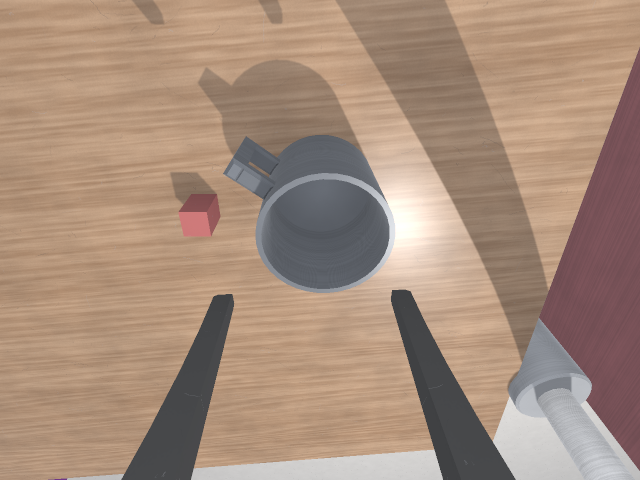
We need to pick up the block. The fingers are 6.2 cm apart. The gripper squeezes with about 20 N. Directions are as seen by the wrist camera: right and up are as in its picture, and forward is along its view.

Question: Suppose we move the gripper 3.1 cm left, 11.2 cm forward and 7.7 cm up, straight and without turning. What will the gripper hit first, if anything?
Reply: Nothing

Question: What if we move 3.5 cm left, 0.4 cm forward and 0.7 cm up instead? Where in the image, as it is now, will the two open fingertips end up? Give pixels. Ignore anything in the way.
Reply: [148, 279] and [302, 275]

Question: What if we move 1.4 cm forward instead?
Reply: [241, 292] and [383, 289]
